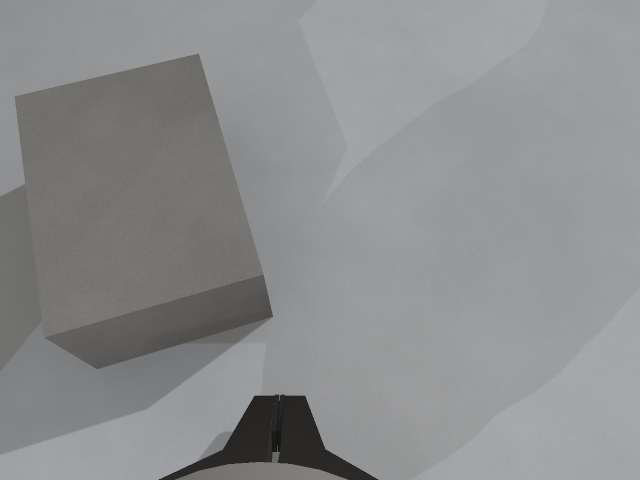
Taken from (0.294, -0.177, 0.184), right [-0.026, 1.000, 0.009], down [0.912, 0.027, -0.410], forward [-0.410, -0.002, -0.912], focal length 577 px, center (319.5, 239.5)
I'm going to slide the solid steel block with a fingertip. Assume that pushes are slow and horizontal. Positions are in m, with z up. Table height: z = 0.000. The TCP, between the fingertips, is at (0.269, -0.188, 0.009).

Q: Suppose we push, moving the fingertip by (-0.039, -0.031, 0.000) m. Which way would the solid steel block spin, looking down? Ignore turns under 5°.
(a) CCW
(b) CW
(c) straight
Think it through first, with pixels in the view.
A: The push goes from (280, 404) to (191, 277).
In the view, it goes mostly up.
The center of mass is at (148, 210). Projected to the push's height, it's at (156, 224).
The push's line passes through the center of mass.
Pushing up, through the center of mass, slides it with almost no turn.
Answer: c
